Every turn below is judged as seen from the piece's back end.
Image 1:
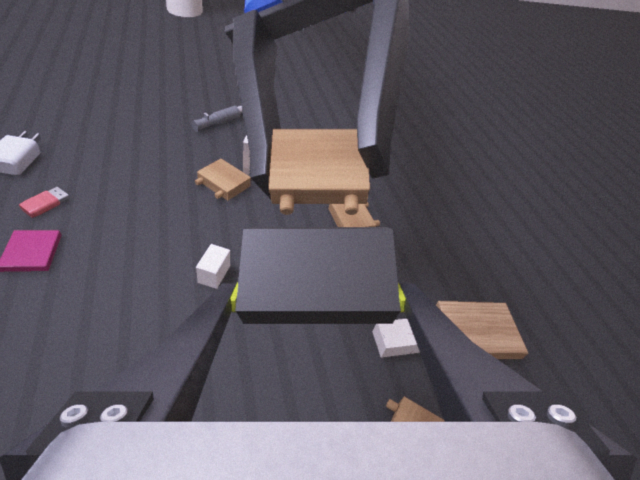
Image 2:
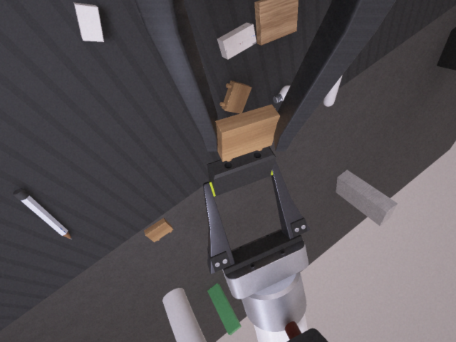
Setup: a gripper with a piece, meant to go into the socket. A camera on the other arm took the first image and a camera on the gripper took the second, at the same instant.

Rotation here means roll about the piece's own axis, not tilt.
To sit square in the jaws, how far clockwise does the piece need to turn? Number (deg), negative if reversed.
22
